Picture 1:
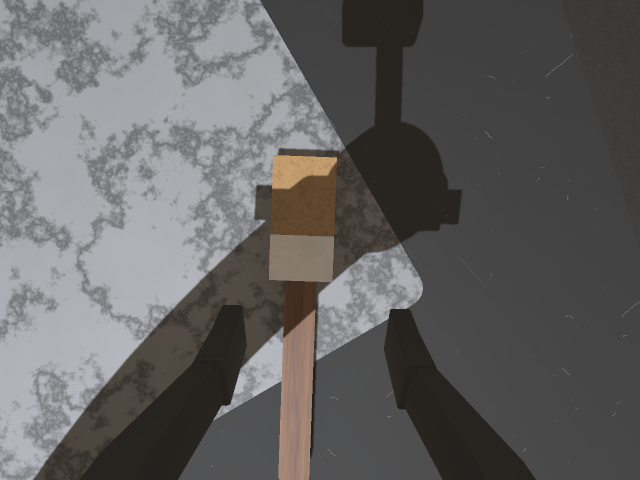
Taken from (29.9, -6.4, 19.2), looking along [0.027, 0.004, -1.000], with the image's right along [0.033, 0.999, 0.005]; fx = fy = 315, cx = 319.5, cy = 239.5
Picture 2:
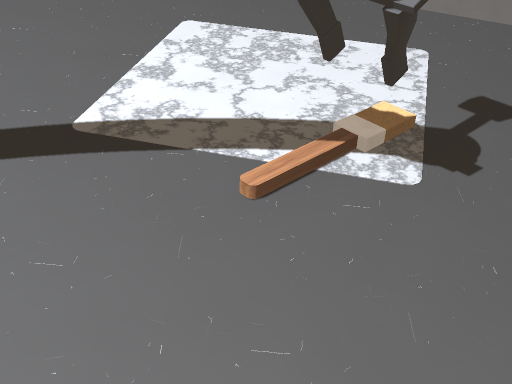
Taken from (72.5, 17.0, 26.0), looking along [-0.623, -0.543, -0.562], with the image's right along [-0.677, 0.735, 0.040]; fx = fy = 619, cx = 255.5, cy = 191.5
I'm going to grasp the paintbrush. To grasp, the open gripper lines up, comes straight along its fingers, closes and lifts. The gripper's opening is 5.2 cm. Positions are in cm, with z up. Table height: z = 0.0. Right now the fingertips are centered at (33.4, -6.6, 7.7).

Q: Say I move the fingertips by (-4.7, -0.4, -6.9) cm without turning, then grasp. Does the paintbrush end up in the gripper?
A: Yes

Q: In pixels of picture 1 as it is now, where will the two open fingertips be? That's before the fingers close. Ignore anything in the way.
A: (263, 210) and (352, 213)

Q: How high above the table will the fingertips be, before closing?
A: 0.8 cm

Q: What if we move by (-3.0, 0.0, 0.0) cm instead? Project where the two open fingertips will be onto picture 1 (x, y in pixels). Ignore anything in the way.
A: (242, 244) and (384, 247)

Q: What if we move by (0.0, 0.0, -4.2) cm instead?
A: (264, 301) and (368, 303)
